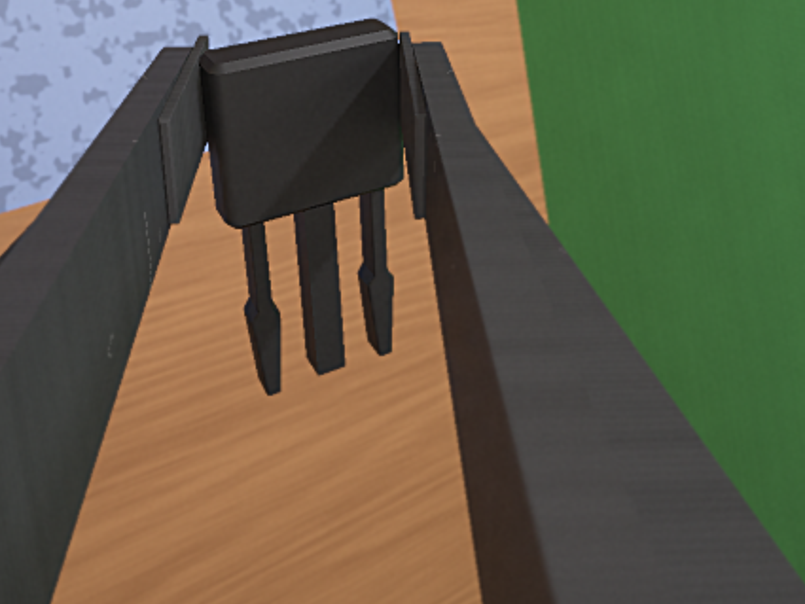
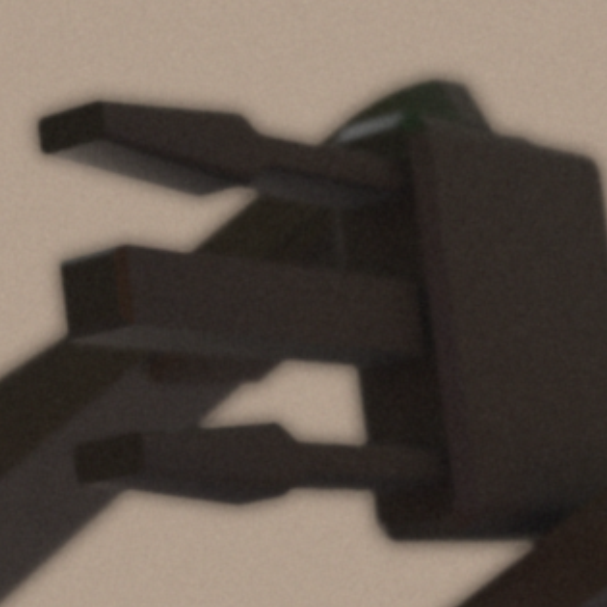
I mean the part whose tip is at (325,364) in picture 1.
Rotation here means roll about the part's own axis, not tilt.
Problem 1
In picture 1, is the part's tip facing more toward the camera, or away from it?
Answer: away
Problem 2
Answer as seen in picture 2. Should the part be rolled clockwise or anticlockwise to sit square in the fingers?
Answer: anticlockwise
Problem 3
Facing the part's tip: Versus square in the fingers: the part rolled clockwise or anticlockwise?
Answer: clockwise
